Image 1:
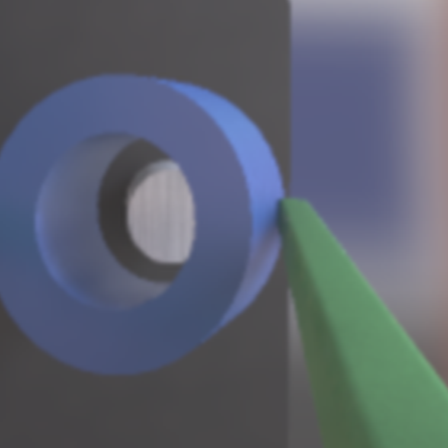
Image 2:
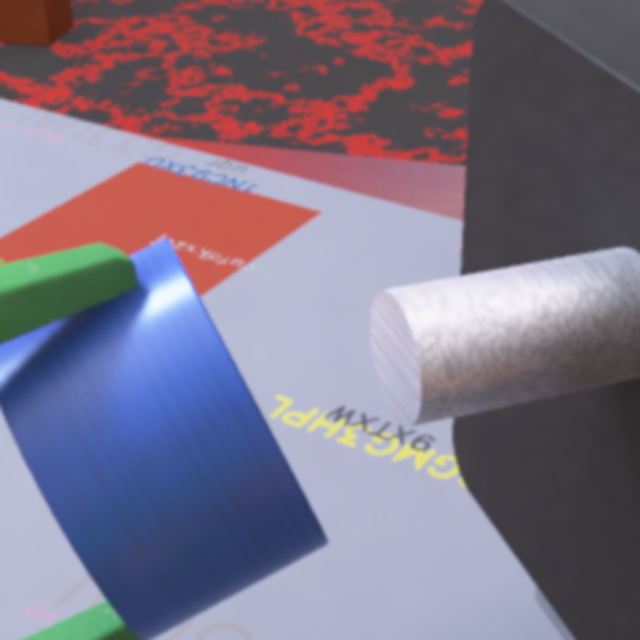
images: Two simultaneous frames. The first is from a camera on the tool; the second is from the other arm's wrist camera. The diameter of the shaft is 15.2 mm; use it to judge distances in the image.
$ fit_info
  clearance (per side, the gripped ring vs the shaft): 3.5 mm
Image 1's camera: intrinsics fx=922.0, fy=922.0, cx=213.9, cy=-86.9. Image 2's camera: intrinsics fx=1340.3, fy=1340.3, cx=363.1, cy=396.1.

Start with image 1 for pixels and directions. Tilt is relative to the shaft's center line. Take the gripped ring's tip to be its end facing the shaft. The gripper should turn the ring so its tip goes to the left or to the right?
So the tip goes to the left.

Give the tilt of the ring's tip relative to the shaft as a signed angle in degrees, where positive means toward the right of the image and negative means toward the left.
+20.5°

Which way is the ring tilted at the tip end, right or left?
Right

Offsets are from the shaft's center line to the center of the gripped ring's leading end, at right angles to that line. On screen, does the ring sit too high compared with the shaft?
Yes

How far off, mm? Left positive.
2 mm
